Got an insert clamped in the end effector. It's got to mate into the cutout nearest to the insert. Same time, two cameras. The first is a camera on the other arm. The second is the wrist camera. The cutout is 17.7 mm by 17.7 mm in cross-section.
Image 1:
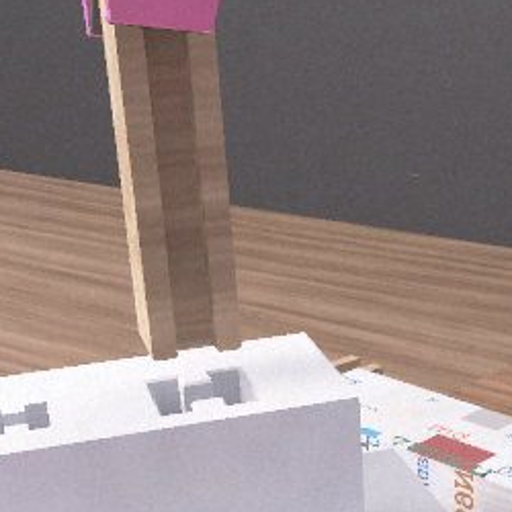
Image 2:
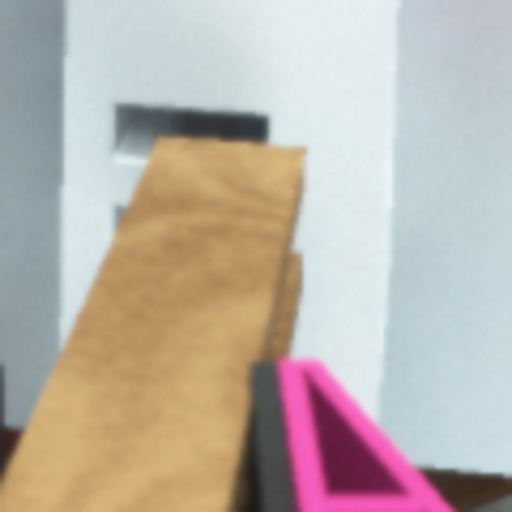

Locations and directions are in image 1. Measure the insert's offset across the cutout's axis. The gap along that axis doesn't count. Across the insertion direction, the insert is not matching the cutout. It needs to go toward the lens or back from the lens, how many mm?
Toward the lens, 5.6 mm.
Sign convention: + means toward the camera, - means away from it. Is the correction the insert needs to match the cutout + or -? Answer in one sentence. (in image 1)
The correction is +.
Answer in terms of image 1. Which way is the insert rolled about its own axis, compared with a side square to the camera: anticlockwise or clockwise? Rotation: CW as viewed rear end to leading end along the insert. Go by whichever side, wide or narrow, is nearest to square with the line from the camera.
Anticlockwise
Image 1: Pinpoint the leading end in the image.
x=189, y=342
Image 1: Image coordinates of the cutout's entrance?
x=202, y=389
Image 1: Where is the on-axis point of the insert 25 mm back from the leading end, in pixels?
x=175, y=209
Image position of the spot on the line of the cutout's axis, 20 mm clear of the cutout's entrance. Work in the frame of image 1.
x=191, y=286
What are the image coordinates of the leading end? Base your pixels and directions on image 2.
x=230, y=212
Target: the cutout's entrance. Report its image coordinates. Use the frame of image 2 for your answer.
x=188, y=188
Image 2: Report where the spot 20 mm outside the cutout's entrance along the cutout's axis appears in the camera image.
x=162, y=258
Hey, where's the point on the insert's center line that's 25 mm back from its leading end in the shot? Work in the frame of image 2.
x=200, y=310
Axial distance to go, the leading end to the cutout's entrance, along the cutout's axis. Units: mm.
7.5 mm
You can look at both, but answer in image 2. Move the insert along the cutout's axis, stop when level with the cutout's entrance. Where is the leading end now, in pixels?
x=238, y=187
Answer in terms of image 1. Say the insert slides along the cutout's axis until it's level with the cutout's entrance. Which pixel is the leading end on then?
x=193, y=379
